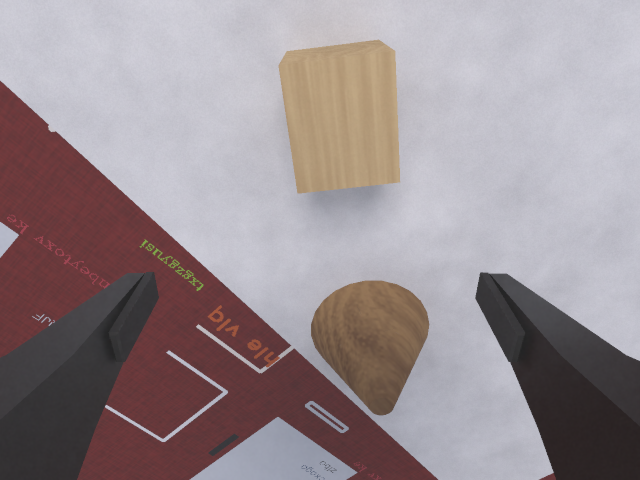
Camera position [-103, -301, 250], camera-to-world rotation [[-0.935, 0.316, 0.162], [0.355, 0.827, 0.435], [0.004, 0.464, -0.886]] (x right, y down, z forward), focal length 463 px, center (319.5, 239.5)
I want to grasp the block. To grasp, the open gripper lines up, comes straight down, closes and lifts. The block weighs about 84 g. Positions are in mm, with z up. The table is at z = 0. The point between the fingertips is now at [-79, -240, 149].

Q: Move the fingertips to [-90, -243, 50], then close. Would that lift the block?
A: Yes.
